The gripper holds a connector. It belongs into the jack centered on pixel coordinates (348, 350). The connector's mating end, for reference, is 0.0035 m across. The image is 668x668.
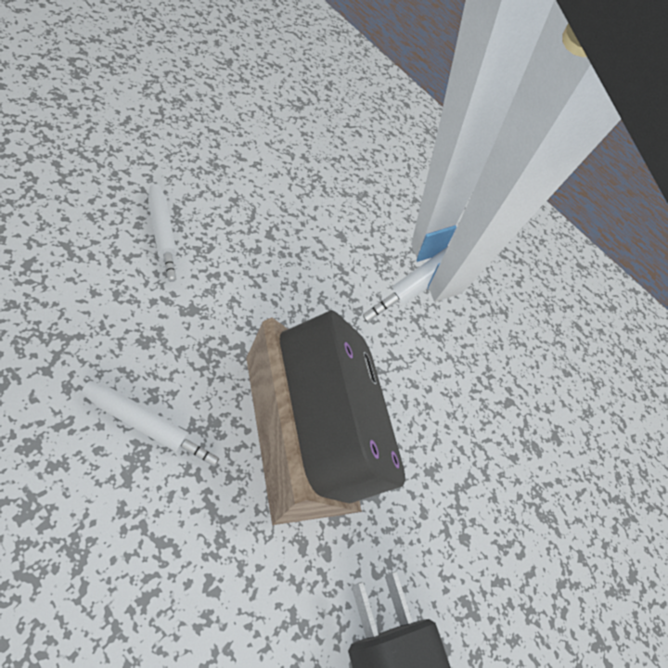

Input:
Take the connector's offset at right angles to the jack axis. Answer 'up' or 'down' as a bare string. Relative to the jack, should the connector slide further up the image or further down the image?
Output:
down

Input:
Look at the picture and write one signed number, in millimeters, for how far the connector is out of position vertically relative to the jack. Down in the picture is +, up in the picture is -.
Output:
-8.0 mm

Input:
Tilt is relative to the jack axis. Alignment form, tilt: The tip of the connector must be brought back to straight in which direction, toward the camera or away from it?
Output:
The tip must be brought back 8.1° away from the camera.

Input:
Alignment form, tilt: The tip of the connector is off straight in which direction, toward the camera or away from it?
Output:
The tip is off straight by 8.1° toward the camera.

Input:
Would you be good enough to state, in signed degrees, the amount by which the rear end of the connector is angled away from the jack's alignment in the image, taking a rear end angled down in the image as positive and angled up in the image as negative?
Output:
-11.9°

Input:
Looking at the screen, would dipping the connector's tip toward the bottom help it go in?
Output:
No
